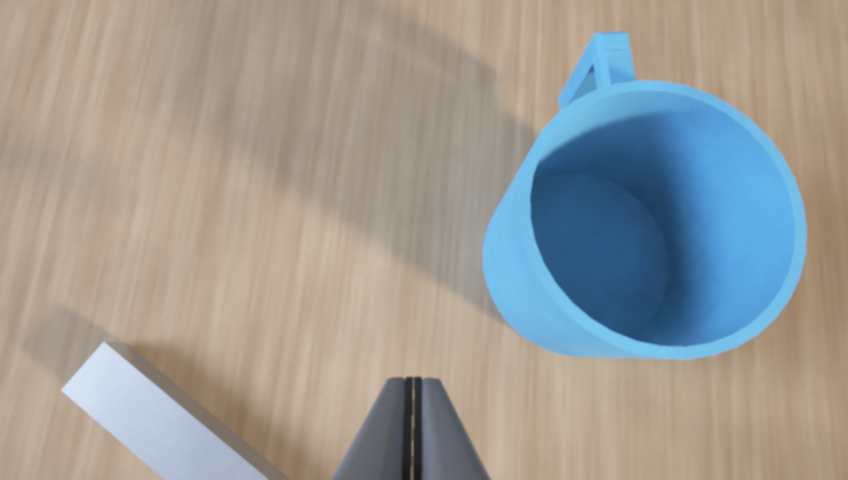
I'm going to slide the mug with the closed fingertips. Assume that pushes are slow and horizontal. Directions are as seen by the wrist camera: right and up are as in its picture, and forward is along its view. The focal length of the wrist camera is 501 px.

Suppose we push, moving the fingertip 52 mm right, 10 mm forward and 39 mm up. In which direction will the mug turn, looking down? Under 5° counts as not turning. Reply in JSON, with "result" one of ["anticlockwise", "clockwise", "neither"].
{"result": "neither"}
